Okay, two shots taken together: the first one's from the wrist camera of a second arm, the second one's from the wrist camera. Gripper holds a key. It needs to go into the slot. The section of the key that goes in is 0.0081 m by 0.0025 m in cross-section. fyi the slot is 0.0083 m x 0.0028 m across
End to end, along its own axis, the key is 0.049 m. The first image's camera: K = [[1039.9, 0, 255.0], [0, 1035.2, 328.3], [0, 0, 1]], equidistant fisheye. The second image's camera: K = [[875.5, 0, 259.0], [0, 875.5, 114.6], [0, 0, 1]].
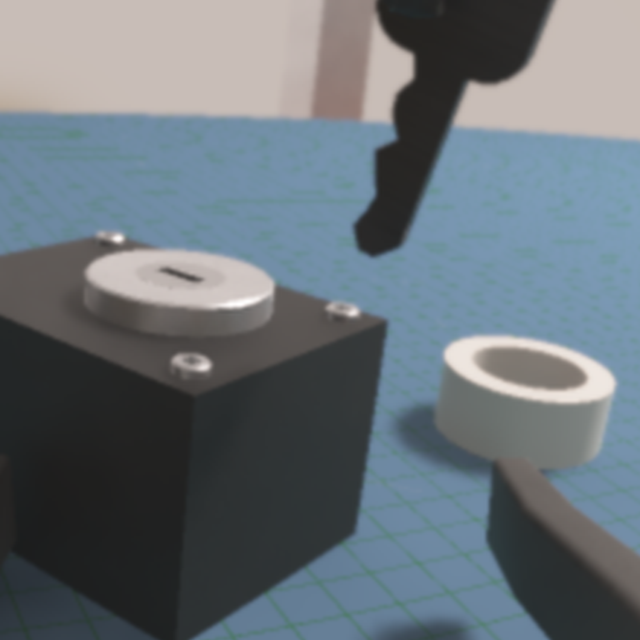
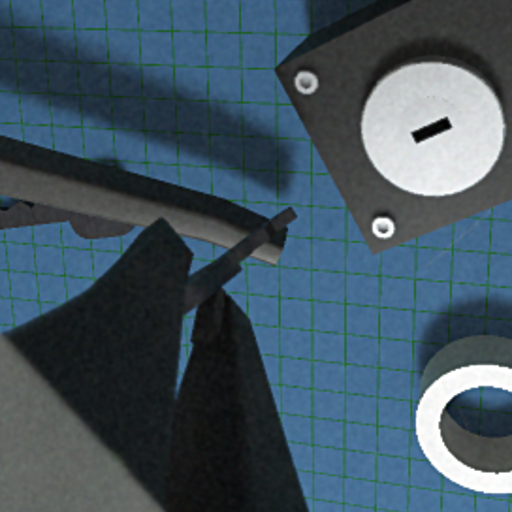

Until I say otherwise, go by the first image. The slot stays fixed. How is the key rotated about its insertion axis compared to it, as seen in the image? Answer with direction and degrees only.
counterclockwise 9.1 degrees
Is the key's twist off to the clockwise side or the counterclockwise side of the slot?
counterclockwise
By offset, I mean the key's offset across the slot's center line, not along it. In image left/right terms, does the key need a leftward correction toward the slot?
Yes
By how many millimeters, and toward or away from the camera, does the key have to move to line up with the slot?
17.4 mm away from the camera.
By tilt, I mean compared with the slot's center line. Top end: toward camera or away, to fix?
away
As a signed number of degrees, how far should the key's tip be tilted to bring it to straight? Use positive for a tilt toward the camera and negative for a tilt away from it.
+14.8°
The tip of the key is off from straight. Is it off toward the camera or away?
away
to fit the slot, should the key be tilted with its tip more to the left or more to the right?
right
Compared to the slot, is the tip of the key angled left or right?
Left.
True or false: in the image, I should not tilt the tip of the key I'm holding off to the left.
True
